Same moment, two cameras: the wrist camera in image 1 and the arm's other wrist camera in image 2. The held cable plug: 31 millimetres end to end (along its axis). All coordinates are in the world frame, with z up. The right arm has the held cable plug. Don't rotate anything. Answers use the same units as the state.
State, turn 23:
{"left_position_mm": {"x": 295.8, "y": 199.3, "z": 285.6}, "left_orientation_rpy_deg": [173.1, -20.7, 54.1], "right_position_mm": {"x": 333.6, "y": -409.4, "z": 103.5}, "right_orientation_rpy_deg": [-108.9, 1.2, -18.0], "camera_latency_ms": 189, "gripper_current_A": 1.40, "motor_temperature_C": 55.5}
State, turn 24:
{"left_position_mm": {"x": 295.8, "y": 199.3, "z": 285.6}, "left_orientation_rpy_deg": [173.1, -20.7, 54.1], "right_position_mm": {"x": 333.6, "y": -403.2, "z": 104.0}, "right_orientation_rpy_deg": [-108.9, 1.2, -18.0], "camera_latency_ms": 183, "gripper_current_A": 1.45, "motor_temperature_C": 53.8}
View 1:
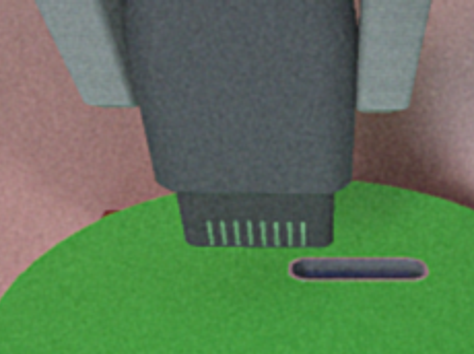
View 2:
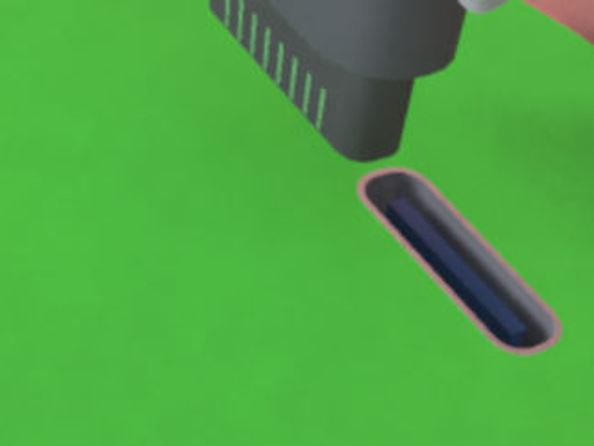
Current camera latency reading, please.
183 ms
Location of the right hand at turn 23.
{"x": 333.6, "y": -409.4, "z": 103.5}
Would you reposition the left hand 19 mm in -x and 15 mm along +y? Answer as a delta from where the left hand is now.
{"x": -19.0, "y": 15.0, "z": 0.0}
